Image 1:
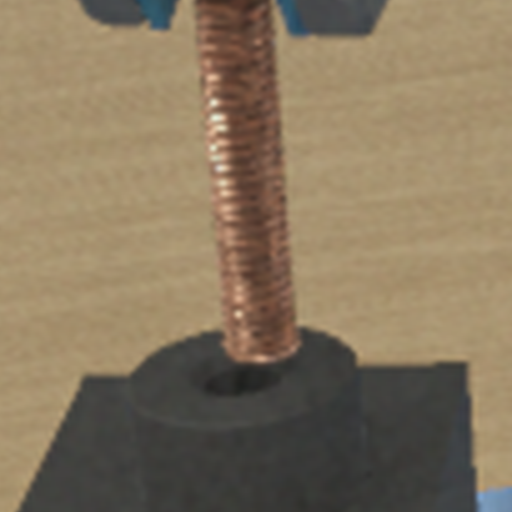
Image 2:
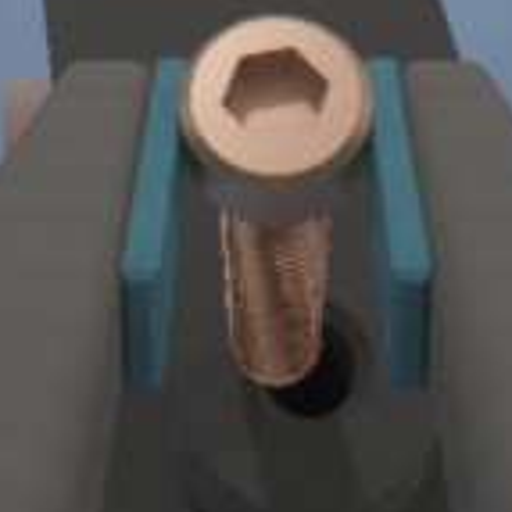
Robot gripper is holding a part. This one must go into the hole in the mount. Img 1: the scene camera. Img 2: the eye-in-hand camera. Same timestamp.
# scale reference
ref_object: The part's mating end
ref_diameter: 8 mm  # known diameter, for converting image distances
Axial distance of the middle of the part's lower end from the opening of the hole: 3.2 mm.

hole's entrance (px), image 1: (240, 371)
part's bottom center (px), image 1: (262, 348)
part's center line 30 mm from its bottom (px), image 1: (237, 59)
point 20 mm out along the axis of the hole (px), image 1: (216, 187)
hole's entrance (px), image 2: (309, 362)
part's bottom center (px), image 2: (275, 339)
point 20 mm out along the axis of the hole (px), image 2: (324, 276)
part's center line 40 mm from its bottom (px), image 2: (275, 128)
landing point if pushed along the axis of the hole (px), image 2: (274, 352)
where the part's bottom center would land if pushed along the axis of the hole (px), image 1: (265, 376)

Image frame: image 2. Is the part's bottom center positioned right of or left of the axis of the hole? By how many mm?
left, 3.2 mm

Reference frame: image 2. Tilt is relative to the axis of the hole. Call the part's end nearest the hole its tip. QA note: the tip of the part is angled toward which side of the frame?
Right

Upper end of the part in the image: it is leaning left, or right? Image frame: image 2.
left

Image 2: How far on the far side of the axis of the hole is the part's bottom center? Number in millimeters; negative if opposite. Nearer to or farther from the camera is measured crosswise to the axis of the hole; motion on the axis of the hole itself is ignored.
+0.3

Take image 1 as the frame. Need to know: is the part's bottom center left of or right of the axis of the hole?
right

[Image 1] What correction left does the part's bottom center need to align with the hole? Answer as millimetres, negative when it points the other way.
+2.6

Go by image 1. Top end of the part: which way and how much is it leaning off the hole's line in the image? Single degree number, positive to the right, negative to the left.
2°

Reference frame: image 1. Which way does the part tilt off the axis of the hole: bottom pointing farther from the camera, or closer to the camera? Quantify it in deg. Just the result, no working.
farther, 1°
